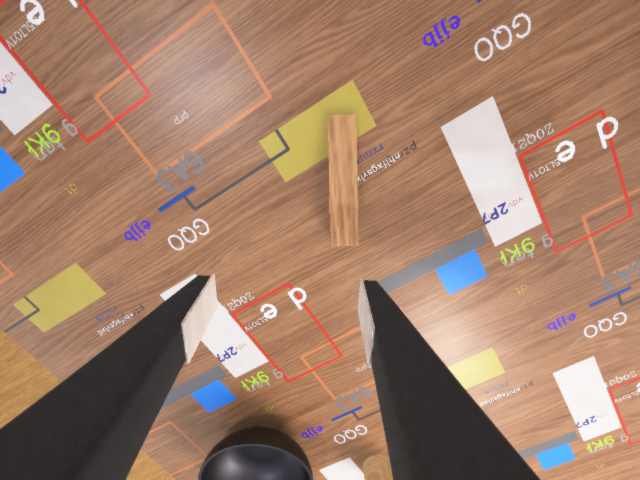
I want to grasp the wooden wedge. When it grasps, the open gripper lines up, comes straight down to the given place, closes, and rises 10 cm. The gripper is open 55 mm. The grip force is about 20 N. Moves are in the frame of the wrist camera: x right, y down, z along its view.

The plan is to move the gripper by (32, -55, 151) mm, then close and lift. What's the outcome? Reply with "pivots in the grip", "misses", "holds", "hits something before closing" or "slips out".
holds

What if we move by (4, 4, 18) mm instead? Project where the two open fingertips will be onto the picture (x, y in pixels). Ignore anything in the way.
(238, 293) and (363, 297)

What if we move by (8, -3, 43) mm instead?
(258, 271) and (365, 274)
